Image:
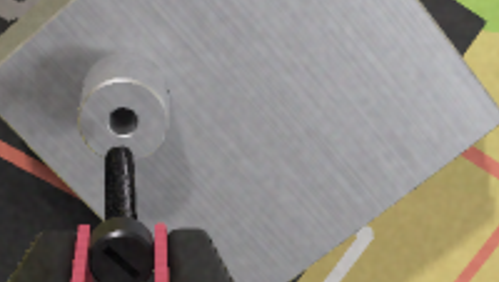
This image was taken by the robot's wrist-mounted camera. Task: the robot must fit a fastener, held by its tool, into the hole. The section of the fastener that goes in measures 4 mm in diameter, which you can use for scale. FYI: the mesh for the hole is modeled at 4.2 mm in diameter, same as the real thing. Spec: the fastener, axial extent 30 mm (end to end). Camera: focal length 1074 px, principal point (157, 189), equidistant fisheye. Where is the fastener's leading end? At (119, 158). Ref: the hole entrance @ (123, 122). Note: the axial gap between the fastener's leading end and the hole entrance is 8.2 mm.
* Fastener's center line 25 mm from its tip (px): (121, 243)
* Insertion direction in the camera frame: [-0.01, -0.43, 0.90]
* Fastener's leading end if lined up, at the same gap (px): (121, 144)
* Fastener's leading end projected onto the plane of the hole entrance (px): (120, 135)
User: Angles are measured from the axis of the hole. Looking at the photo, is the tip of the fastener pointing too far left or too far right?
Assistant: It's pointing too far left.
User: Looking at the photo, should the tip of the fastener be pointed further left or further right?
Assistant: It should be pointed further right.
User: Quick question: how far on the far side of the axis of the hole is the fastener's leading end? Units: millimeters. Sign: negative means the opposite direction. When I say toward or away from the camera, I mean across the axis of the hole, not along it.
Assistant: 2.0
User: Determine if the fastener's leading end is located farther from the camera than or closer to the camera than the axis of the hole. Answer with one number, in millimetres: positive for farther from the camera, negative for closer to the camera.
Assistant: 2.0
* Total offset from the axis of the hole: 2.0 mm
